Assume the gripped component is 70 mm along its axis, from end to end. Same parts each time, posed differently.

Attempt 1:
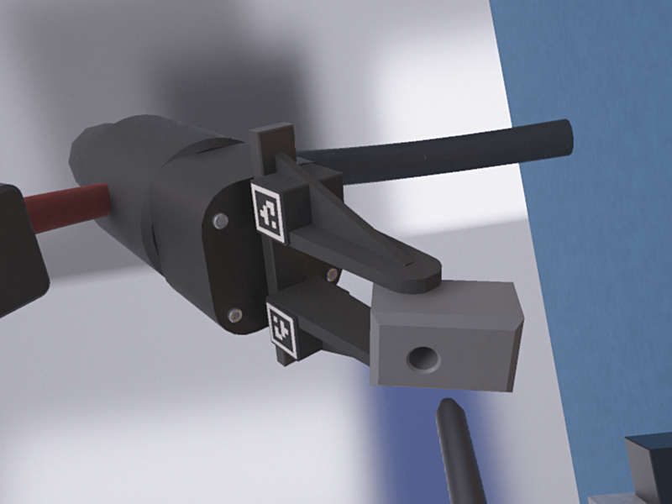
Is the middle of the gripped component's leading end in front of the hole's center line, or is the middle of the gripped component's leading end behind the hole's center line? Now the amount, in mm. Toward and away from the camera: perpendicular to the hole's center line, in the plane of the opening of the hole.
Behind, 1 mm
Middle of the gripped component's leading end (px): (447, 403)
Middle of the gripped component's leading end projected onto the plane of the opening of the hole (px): (443, 362)

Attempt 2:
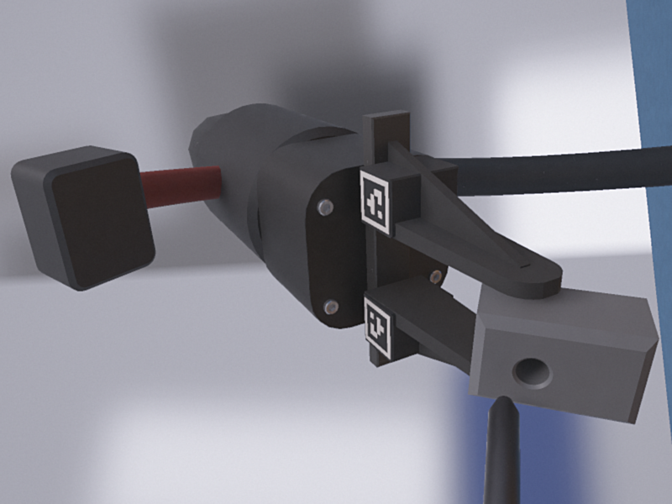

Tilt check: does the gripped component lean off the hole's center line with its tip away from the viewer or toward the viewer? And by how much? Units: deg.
Toward, 4°

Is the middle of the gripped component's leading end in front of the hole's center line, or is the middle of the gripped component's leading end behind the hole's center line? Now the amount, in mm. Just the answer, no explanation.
Behind, 5 mm
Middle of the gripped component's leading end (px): (504, 401)
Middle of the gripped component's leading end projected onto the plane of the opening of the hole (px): (505, 390)

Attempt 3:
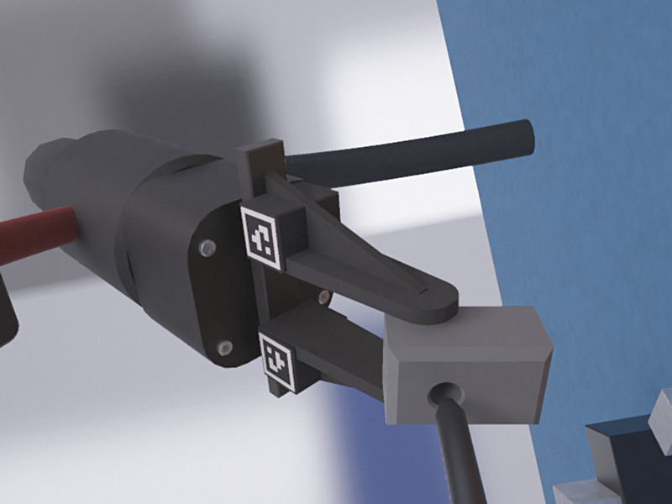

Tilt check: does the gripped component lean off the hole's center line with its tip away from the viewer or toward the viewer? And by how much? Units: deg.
0°

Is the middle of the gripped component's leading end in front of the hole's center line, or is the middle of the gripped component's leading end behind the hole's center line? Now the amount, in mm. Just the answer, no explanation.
0 mm
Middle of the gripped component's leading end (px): (447, 403)
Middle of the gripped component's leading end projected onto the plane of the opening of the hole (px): (446, 396)

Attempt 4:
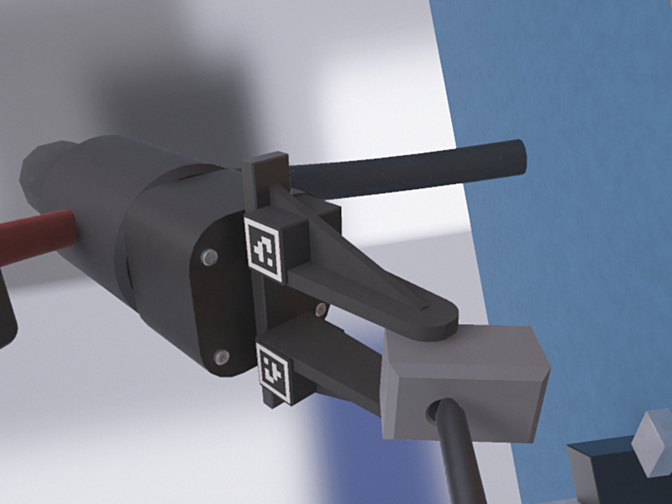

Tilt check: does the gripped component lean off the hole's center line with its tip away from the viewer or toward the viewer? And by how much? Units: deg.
Toward, 1°

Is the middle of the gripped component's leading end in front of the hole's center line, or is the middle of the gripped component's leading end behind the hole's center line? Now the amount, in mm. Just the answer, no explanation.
In front, 4 mm
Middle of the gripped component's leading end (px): (447, 403)
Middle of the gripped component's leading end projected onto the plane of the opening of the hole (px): (446, 397)

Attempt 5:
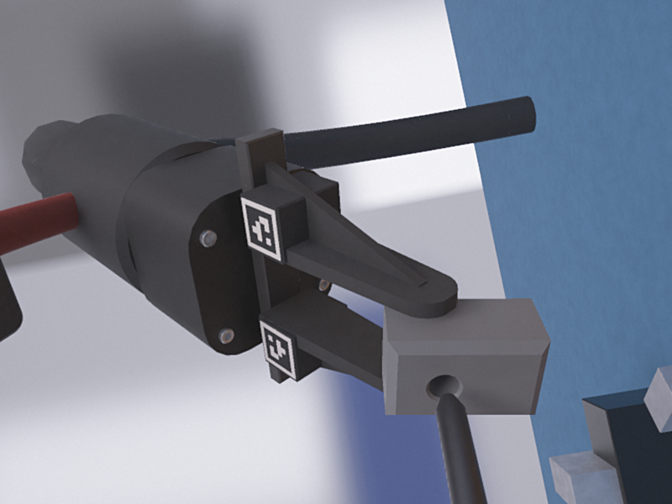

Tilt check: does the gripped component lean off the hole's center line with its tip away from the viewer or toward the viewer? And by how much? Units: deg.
0°

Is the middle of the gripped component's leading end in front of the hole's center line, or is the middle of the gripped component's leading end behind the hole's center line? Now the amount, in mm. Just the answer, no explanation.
In front, 2 mm
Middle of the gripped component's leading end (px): (448, 398)
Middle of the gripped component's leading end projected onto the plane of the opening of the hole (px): (444, 383)

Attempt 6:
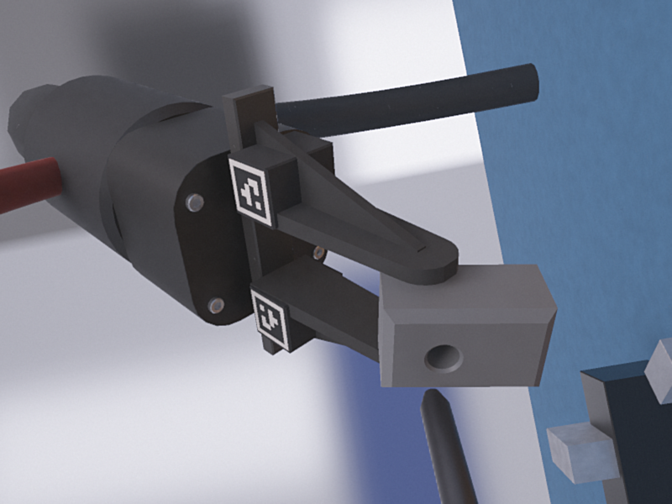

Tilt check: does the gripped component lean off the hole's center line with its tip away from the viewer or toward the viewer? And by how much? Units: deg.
Toward, 1°

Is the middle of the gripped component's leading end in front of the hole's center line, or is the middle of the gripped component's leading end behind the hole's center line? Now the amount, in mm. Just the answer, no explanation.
Behind, 7 mm
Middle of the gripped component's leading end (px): (431, 393)
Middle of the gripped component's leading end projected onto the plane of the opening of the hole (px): (430, 384)

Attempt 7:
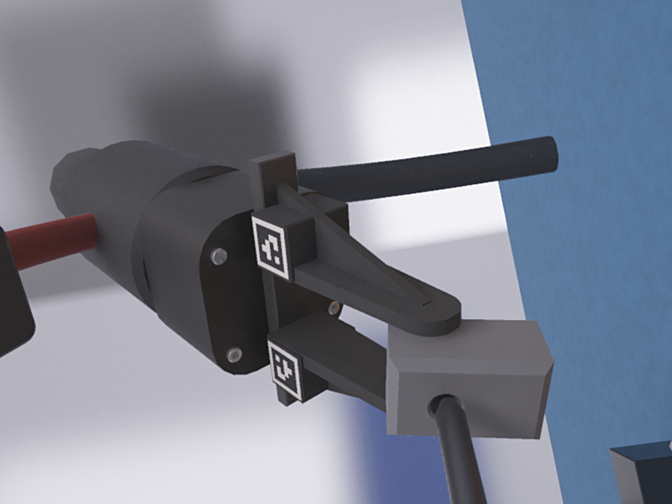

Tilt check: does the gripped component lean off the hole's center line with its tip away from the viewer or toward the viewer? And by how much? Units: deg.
Toward, 2°

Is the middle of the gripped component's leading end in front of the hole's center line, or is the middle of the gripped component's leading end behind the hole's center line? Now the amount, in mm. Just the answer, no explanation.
In front, 3 mm
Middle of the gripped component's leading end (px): (447, 403)
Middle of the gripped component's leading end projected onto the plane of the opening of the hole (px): (446, 397)

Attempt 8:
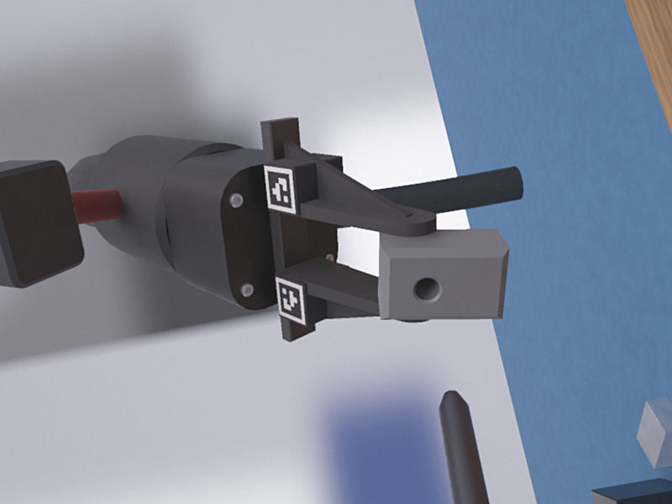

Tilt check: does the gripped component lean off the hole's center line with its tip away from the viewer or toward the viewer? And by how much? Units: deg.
Toward, 10°

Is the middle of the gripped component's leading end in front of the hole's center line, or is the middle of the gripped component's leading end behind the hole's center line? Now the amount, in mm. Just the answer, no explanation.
Behind, 5 mm
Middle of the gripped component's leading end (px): (451, 395)
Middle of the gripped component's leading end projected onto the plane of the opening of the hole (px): (426, 305)
